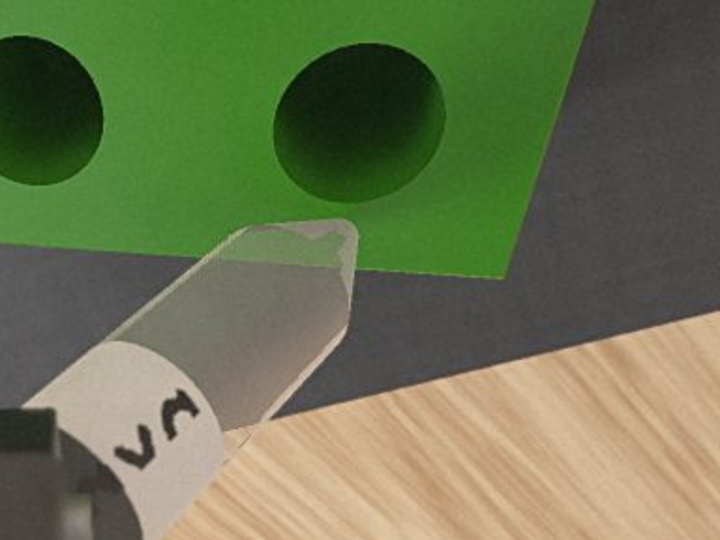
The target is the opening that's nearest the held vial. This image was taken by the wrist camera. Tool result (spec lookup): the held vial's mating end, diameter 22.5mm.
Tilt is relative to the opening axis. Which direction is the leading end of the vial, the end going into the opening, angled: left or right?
right

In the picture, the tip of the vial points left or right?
right

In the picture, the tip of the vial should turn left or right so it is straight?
left

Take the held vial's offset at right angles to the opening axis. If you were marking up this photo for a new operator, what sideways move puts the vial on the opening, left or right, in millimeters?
Right, 3 mm

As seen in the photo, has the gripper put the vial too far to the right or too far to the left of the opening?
It has put it too far to the left.

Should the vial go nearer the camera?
Yes

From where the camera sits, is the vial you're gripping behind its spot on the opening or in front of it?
Behind

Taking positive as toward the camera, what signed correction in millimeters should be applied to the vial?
+16 mm
